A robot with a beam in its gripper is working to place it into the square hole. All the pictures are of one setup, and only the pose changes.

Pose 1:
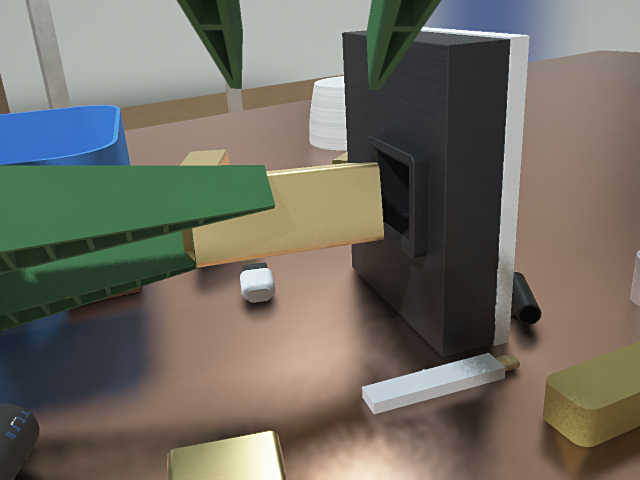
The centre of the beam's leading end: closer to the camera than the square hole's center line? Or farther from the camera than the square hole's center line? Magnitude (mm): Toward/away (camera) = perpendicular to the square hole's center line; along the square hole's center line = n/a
closer, 0.2 mm
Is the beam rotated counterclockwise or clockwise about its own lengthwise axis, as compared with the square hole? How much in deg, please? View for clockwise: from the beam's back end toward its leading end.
counterclockwise, 13.3°
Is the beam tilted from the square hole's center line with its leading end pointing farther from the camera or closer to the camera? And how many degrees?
farther, 2.9°
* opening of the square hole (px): (389, 195)
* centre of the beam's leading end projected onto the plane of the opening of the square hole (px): (389, 195)
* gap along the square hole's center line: 11.0 mm

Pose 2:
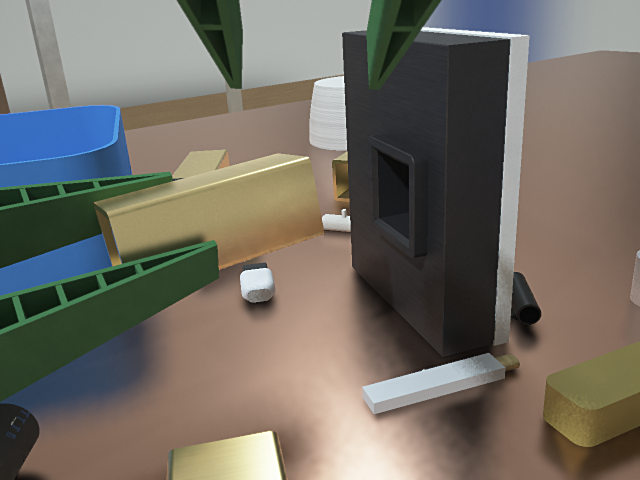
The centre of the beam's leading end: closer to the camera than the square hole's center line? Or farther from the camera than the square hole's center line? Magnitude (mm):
closer, 3.0 mm
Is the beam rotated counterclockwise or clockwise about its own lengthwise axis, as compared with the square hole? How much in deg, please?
counterclockwise, 8.0°
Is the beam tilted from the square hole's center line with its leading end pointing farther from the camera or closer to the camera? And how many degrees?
farther, 8.5°
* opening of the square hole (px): (389, 195)
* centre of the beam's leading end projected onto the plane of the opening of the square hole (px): (389, 177)
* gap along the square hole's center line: 38.6 mm
